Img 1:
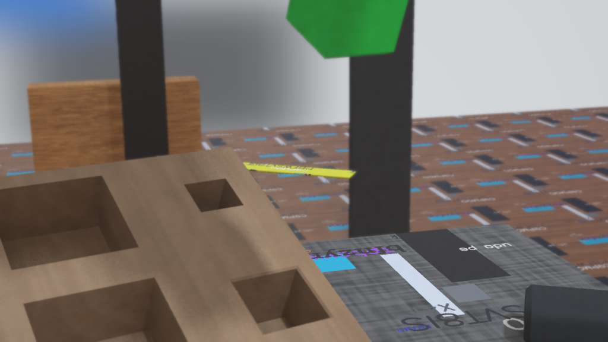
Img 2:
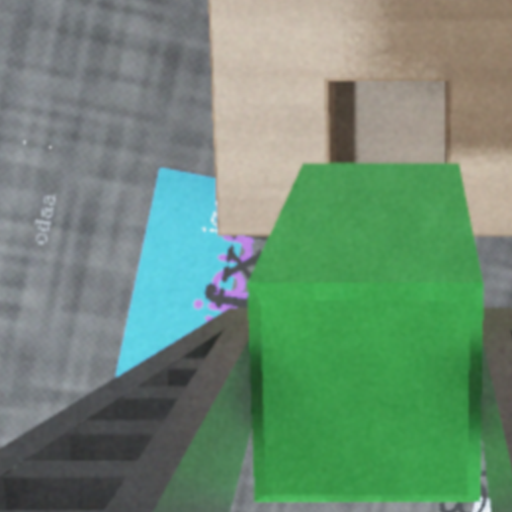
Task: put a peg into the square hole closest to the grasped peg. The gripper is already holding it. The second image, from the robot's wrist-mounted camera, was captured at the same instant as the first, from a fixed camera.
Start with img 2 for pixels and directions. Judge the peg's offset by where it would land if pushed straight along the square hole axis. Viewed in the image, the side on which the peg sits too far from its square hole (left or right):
Right

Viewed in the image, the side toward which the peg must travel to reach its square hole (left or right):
Left

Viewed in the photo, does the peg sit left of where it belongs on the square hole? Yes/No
No

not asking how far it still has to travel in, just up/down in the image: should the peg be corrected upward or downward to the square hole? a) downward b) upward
a

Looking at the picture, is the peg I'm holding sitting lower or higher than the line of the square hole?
higher

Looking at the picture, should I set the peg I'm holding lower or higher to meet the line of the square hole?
lower
